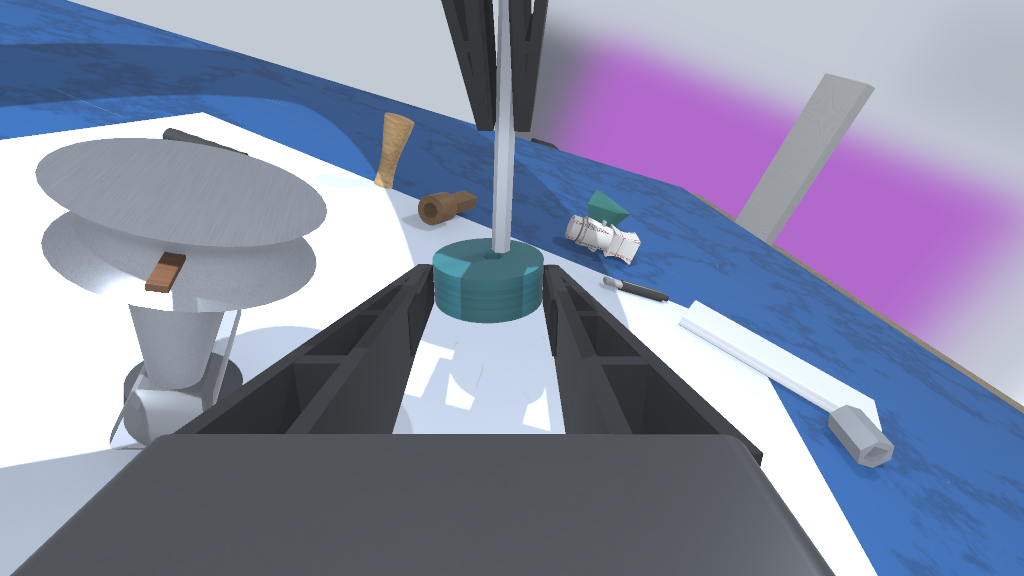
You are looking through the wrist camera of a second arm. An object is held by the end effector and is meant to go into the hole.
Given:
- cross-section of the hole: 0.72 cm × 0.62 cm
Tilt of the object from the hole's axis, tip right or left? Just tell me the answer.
Left

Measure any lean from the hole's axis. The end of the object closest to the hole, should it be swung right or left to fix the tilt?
It should be swung right.

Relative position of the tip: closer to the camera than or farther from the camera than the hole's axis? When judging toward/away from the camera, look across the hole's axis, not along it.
Farther

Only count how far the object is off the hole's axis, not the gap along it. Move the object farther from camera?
No

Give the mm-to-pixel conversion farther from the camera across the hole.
1.0

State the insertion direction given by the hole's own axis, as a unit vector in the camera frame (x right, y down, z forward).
[-0.01, 0.90, 0.43]

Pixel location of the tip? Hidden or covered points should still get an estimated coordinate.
(500, 250)

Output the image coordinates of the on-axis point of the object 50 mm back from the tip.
(505, 108)

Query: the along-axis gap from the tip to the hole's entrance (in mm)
0.3 mm

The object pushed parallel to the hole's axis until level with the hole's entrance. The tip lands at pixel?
(500, 251)

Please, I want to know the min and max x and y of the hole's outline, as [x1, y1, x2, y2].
[483, 252, 502, 259]

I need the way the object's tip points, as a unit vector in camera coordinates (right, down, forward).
[-0.04, 0.90, 0.43]

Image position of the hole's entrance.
(492, 255)
